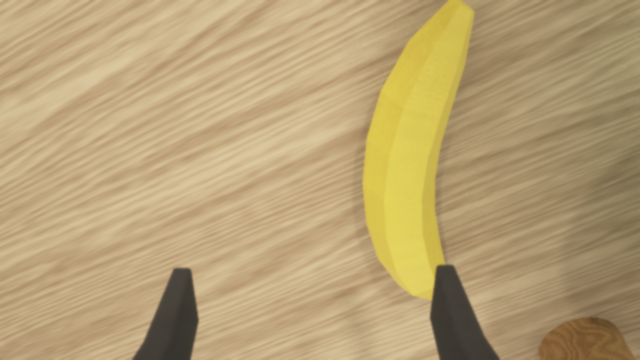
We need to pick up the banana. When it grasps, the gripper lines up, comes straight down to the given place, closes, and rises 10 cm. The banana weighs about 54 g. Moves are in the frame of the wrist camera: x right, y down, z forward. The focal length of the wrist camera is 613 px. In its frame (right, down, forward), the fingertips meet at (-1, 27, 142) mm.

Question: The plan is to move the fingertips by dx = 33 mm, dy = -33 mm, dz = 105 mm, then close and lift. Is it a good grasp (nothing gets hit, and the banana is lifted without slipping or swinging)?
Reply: Yes

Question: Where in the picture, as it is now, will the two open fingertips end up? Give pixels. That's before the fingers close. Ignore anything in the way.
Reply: (330, 164) and (466, 163)

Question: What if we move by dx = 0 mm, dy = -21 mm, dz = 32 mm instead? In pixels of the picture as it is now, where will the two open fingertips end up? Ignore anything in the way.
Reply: (218, 200) and (411, 198)
